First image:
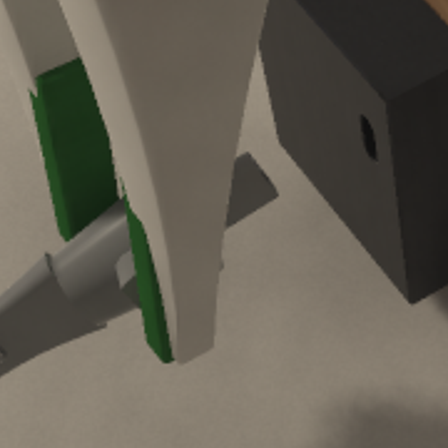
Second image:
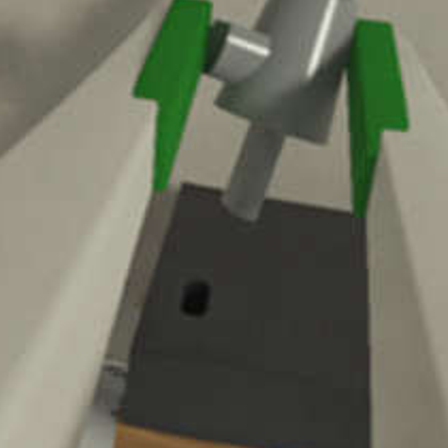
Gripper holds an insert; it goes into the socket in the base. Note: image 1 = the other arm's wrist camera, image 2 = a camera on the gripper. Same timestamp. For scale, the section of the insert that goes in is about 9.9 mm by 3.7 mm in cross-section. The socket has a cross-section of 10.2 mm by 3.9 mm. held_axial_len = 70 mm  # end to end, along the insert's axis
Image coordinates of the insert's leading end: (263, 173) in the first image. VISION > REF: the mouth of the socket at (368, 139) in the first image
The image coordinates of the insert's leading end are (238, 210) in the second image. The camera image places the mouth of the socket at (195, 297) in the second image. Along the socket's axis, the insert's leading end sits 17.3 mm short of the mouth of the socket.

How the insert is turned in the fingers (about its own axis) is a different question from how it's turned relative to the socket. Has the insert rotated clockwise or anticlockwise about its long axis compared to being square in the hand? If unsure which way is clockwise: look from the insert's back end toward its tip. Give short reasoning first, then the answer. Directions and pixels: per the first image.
Across its tip, its midline runs from (248, 154) to (278, 192)
Square in the fingers, that would run from (251, 161) to (275, 186)
So it's rolled about 20° anticlockwise
Final answer: anticlockwise
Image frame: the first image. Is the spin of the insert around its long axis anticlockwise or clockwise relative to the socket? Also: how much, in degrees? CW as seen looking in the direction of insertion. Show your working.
Across its tip, its midline runs from (248, 154) to (278, 192)
Matched to the socket, that would run from (250, 160) to (275, 187)
So it's rolled about 17° anticlockwise
Final answer: 17 deg anticlockwise
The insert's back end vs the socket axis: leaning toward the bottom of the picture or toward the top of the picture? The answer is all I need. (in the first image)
down
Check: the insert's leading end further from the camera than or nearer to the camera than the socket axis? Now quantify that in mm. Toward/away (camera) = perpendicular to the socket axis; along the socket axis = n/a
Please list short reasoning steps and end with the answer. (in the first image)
The first image: tip at (263, 173), socket at (368, 139)
The second image: tip at (238, 210), socket at (195, 297)
Let g be the gap along the axis, d the offset away from the first image's camera, and s the offset downward in the first image
s ≈ -3.0 mm
In the first image it looks 17.4 mm out along the axis: 0.96 g + 0.29 d = 17.4
In the second image it looks 4.0 mm across the axis (right is positive): 0.63 d - 0.78 s = 4.0
Solving: g = 17.3 mm, d = 2.6 mm
Final answer: 2.6 mm further
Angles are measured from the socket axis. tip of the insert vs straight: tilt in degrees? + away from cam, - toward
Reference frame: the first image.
-21°
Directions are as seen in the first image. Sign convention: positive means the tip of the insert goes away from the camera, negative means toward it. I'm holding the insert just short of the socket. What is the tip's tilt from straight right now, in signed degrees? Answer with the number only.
-21
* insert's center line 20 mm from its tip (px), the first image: (158, 239)
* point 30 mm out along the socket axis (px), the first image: (205, 226)
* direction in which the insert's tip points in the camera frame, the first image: [0.85, -0.52, -0.08]
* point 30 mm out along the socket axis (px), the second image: (224, 131)
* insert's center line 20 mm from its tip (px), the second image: (283, 87)
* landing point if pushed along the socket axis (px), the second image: (220, 300)
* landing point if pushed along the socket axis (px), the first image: (355, 124)
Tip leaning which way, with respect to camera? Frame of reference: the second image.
Toward the camera.
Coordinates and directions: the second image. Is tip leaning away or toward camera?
toward
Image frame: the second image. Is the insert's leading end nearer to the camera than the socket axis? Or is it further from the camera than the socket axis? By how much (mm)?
0.2 mm further
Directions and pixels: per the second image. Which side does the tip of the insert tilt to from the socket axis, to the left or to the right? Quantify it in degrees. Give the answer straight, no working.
10 deg left
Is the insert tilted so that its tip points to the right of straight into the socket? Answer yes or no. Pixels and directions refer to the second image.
no
